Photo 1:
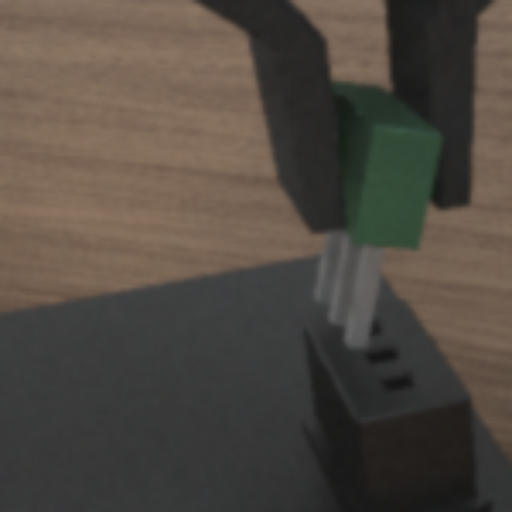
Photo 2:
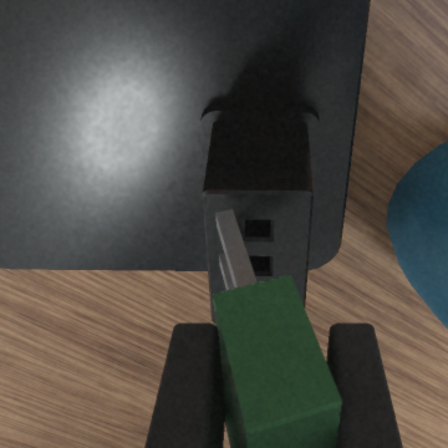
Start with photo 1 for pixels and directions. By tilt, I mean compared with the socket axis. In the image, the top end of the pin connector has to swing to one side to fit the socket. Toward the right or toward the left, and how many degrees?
Toward the left, 16°

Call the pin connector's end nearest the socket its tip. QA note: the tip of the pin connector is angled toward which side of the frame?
Left

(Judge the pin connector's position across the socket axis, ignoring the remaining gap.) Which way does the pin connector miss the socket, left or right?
left

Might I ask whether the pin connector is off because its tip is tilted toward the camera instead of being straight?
Yes

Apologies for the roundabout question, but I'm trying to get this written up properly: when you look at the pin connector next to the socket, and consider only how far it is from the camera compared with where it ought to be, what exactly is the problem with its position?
It's too far from the camera

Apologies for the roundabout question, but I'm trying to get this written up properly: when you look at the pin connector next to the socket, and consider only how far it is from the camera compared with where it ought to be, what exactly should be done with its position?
Move it closer to the camera

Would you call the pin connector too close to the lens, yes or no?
No
